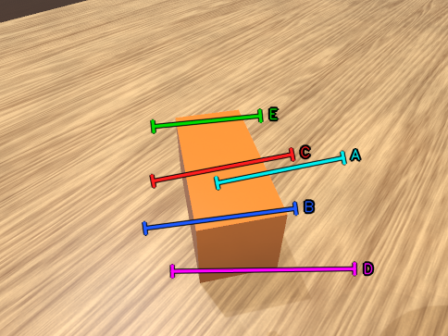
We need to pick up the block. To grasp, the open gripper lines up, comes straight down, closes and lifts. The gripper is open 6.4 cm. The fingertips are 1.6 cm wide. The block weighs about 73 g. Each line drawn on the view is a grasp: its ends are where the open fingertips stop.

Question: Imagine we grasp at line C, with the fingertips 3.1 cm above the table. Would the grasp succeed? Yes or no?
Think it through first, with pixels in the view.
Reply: Open fingertips: (152, 181) and (292, 154)
Way in: clear.
The fingers overlap it by 0.5 cm from their tips.
Width at the pads: 3.3 cm
Once gripped, the pads press on it head-on.
Weight: about 73 g
Center of mass: (221, 185), 0.1 cm horizontally from the middle of where it's gripped
The pads can hold that.
Answer: Yes
